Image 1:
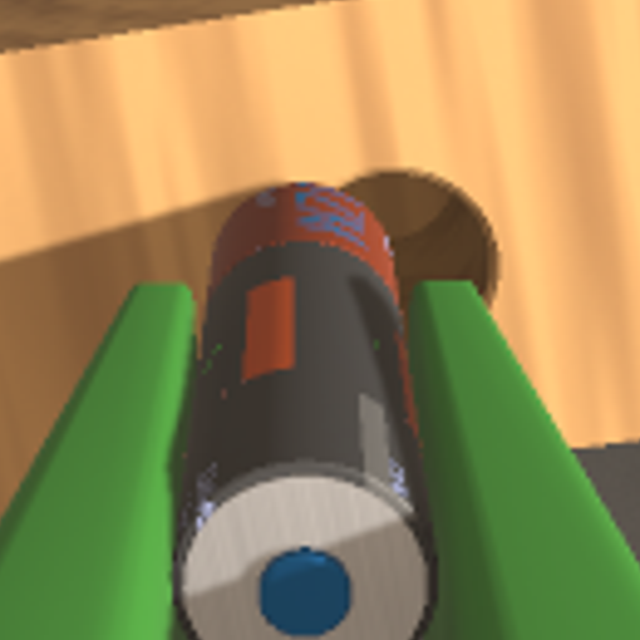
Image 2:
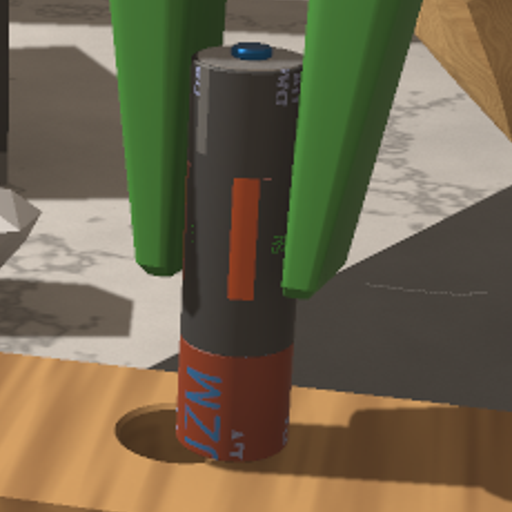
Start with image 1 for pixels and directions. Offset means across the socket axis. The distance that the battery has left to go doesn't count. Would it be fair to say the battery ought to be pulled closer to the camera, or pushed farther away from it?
pushed

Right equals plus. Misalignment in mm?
-7 mm
